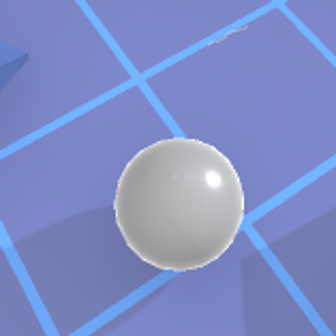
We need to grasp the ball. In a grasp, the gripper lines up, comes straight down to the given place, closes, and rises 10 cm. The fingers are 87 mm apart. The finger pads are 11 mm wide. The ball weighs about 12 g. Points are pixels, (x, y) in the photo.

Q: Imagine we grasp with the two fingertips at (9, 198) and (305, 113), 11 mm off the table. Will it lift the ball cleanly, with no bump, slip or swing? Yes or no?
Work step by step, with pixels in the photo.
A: Way in: clear.
The fingers overlap it by 17 mm from their tips.
They meet a corner or a slope.
That's too steep for friction to hold.
Answer: No
